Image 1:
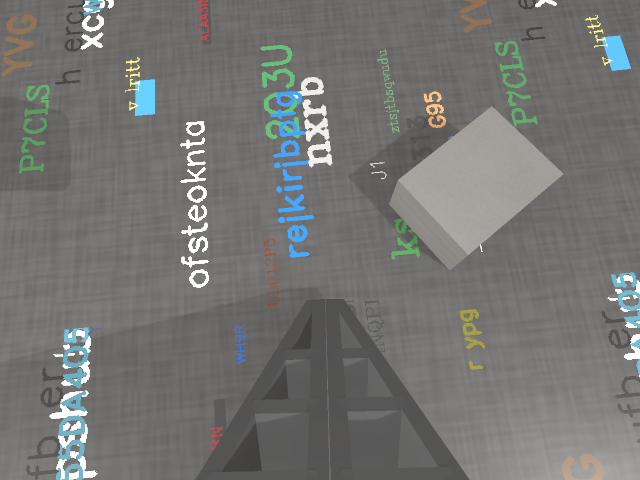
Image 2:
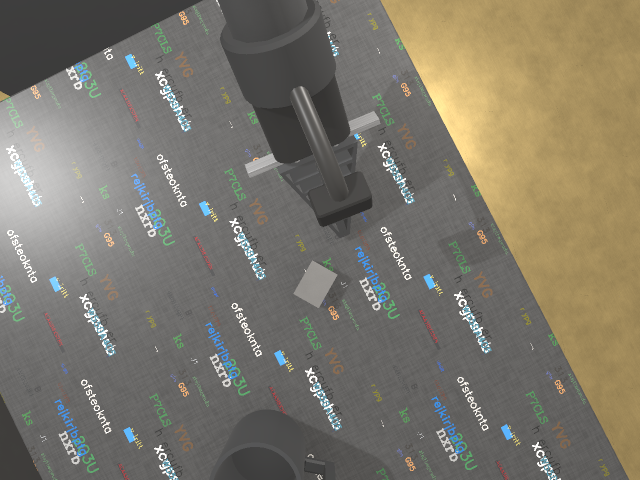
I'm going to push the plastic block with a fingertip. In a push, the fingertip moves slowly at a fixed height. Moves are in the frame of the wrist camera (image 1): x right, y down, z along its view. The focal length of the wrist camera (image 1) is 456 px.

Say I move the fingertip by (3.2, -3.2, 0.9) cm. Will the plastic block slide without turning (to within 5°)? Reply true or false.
false

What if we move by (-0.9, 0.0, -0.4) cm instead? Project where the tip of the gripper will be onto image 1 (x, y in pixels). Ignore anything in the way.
(290, 313)

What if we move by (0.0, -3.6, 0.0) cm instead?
(325, 181)
